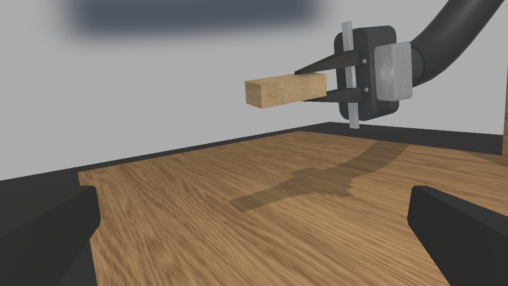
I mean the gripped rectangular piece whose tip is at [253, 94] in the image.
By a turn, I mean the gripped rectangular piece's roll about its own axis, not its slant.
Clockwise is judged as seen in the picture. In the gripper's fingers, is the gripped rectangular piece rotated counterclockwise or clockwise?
clockwise

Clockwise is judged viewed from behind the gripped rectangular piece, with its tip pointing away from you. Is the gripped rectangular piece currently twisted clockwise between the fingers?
no

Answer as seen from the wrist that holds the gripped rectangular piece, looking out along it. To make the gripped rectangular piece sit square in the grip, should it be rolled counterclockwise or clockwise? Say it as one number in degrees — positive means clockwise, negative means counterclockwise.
9

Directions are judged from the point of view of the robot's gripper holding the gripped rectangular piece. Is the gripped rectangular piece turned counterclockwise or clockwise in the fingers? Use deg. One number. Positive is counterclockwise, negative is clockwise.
9
